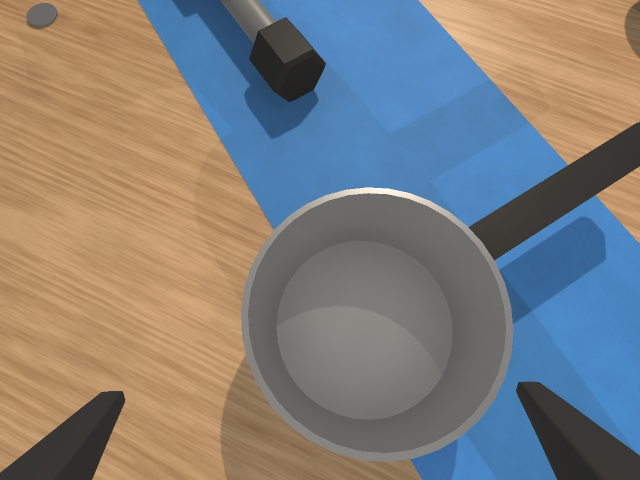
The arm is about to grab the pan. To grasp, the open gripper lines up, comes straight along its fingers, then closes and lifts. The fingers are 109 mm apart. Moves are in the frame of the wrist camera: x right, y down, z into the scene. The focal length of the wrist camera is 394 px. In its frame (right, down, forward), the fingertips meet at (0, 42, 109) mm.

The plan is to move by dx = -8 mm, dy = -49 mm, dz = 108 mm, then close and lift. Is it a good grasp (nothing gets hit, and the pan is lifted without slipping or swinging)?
No
